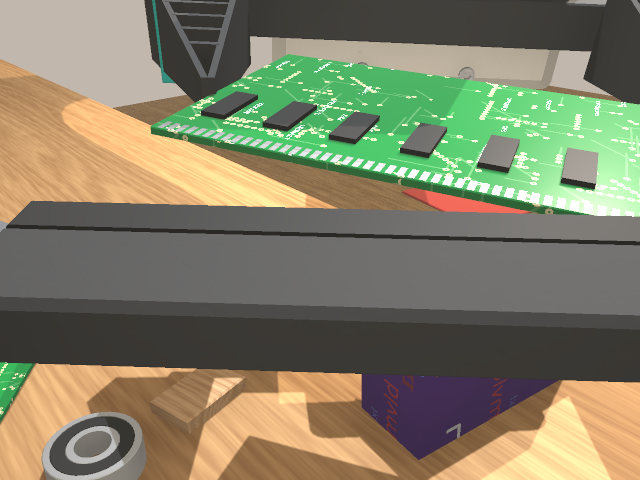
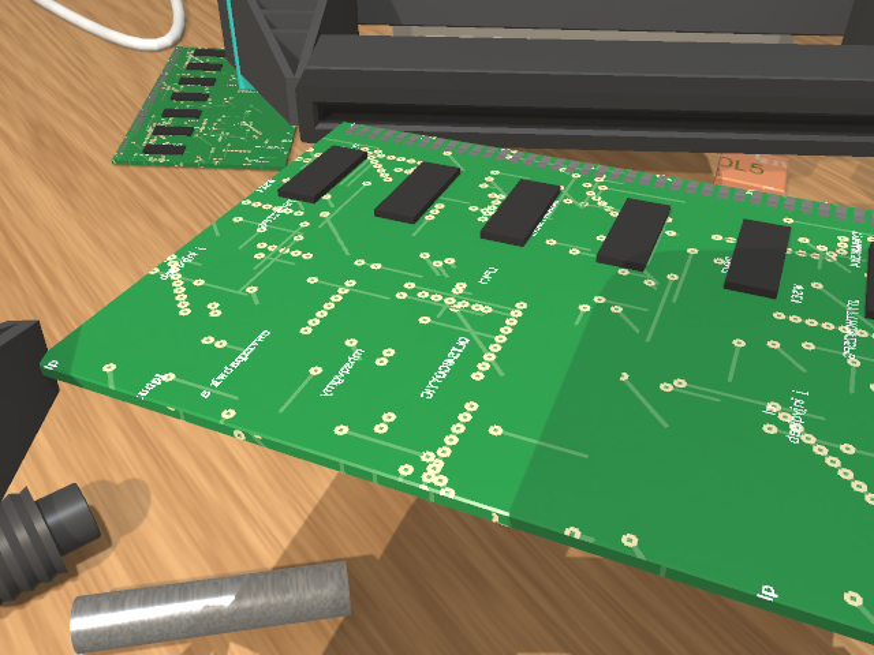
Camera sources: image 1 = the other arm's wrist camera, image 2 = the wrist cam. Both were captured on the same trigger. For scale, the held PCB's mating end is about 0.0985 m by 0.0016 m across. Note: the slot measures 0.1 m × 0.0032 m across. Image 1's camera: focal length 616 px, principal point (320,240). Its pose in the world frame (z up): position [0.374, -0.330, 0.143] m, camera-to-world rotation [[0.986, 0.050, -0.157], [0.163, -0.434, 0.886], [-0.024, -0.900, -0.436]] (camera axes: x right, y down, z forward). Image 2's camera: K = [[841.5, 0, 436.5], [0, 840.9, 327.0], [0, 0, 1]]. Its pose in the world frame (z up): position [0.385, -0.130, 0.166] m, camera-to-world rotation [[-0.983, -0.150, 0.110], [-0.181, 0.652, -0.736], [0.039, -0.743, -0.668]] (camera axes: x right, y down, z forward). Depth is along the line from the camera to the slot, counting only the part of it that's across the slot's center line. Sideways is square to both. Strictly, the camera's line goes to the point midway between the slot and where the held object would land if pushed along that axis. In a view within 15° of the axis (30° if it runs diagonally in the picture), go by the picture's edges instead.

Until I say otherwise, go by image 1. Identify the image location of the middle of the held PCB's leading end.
(393,179)
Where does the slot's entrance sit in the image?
(405,239)
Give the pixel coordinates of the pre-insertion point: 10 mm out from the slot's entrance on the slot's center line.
(400,207)
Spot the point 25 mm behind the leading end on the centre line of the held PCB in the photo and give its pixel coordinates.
(429,131)
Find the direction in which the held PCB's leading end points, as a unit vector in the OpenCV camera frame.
[-0.39, 0.46, -0.80]
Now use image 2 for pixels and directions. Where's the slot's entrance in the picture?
(644,123)
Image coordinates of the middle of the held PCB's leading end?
(669,181)
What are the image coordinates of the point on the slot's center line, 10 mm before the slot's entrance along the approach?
(654,152)
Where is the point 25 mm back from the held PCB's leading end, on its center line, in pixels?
(624,276)
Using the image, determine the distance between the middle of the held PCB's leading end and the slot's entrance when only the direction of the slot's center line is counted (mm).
19.4
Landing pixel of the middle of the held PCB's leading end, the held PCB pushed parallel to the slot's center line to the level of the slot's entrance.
(647,120)
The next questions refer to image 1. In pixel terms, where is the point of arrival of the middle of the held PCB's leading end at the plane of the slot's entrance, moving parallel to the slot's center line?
(403,236)
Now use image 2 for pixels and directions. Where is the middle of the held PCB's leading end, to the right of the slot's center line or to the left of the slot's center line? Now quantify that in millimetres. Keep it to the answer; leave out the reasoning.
0.6 mm right
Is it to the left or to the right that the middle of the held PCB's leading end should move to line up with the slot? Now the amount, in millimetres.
0.6 mm left
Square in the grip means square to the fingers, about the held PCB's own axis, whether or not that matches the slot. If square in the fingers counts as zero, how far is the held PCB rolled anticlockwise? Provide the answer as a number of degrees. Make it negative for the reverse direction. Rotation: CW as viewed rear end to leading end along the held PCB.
0
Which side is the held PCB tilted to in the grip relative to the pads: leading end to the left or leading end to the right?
right
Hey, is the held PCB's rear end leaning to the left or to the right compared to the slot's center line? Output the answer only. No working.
left
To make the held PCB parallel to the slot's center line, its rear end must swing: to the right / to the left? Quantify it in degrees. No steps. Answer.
18° right
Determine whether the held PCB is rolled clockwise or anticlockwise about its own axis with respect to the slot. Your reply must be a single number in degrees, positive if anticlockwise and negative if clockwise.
1
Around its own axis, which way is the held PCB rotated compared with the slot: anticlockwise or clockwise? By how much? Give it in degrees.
1° anticlockwise
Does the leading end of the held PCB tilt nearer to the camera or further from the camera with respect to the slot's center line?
further
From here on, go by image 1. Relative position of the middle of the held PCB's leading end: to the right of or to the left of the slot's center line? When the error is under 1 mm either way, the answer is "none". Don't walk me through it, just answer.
none
